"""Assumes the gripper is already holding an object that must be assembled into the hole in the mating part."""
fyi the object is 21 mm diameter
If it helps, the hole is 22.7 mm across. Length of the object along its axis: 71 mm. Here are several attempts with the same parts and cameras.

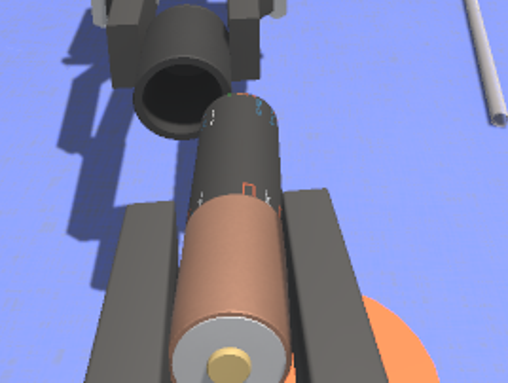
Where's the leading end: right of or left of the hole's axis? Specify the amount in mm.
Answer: right, 15.7 mm
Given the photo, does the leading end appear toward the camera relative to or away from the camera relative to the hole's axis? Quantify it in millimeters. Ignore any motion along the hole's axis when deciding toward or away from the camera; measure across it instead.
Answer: away, 3.1 mm
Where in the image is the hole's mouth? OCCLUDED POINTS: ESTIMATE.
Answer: [182, 99]

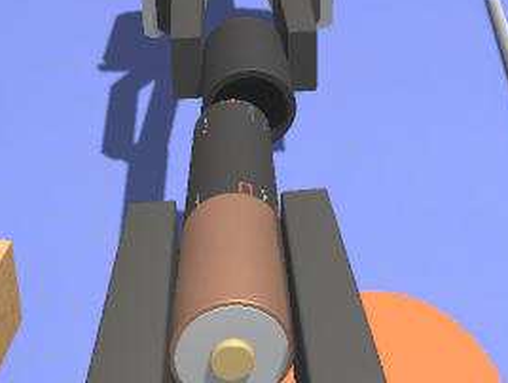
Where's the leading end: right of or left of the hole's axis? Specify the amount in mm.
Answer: left, 5.3 mm
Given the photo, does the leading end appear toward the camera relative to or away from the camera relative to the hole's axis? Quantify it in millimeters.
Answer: toward, 0.5 mm
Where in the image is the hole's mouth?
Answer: [249, 111]

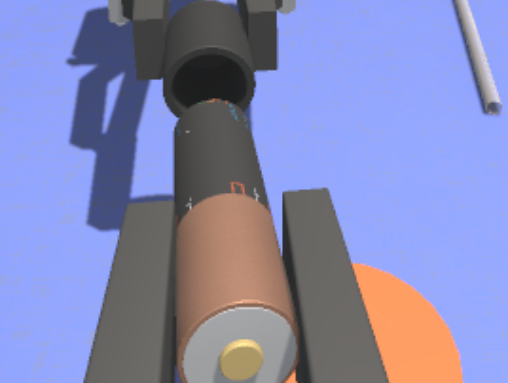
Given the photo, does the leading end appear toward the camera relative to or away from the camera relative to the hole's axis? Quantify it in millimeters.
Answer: away, 2.7 mm
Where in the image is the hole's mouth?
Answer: [209, 87]

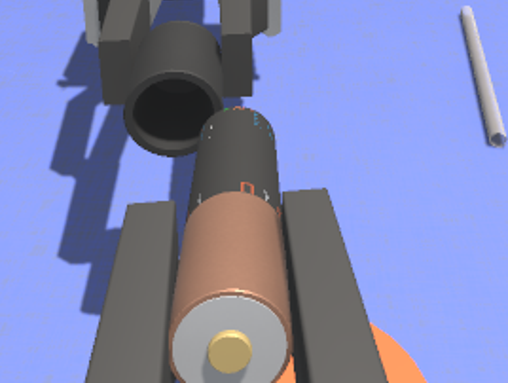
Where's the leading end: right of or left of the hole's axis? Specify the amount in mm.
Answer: right, 17.6 mm
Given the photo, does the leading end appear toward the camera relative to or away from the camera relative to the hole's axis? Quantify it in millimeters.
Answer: away, 4.1 mm
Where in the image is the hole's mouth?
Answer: [173, 115]

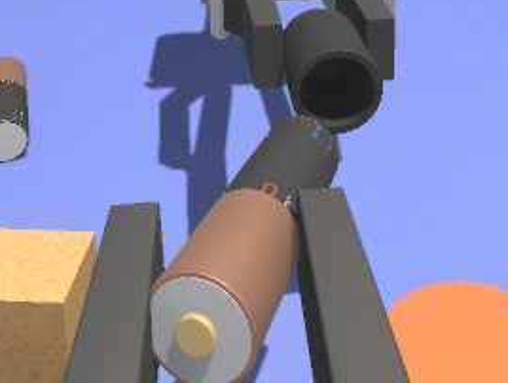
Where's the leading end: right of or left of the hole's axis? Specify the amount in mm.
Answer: left, 14.7 mm
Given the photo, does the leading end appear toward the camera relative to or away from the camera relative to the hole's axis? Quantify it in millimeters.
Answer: away, 5.1 mm
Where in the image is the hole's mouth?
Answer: [337, 92]

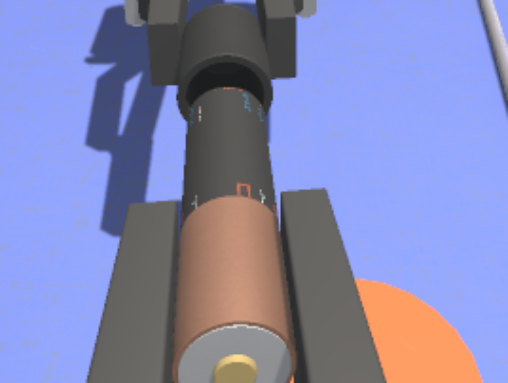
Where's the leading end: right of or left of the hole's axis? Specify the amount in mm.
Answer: 0.0 mm
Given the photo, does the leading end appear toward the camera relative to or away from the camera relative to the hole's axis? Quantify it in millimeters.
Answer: 0.0 mm
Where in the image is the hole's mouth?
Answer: [225, 96]

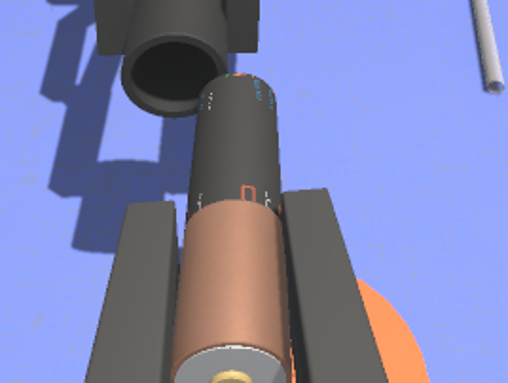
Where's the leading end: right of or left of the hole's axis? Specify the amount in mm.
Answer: right, 16.6 mm
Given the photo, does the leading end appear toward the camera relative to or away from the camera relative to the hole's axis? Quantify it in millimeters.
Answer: away, 8.4 mm
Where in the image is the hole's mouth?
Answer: [174, 77]

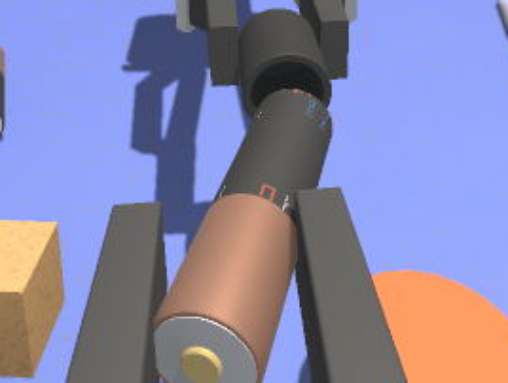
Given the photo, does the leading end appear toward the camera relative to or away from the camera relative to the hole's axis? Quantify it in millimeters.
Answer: toward, 4.7 mm
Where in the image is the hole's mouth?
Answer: [287, 94]
